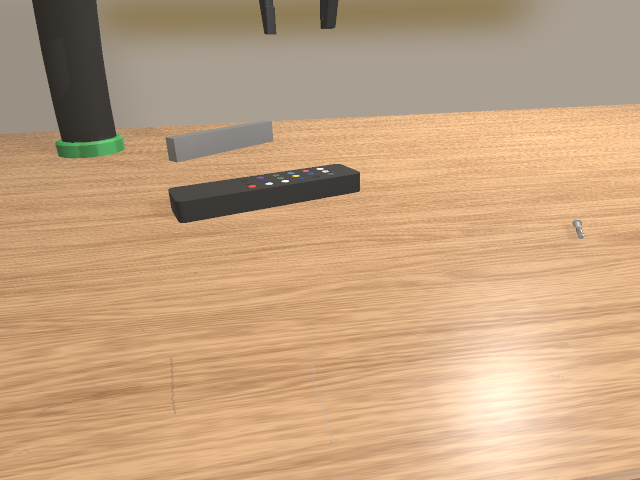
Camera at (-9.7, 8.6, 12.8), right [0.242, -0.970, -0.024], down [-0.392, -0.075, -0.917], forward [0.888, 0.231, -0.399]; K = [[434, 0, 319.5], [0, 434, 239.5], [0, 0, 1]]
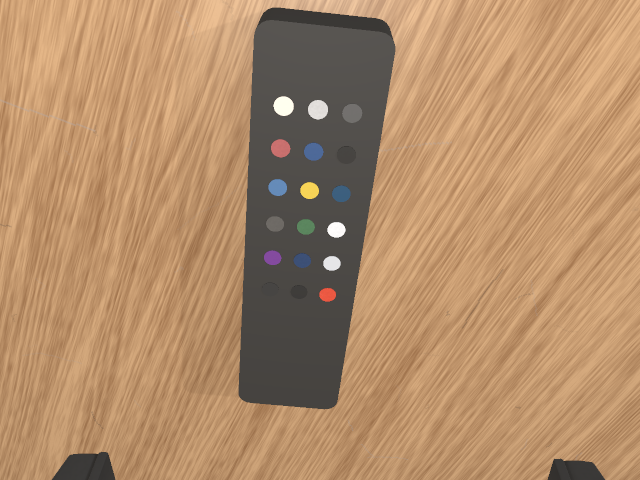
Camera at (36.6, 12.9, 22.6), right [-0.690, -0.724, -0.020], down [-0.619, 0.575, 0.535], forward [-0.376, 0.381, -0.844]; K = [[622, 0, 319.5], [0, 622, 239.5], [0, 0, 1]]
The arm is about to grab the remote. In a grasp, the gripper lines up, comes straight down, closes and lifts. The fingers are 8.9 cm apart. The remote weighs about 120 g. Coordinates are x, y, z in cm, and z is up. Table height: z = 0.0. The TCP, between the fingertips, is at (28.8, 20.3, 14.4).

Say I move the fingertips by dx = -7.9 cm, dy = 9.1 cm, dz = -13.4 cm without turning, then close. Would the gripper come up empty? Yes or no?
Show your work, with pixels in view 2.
Open fingertips: (216, 393) and (397, 396)
Their height above the table: 1.0 cm
Way in: clear.
The fingers overlap it by 0.9 cm from their tips.
They only catch its edge, so the first finger pushes it aside.
Answer: Yes
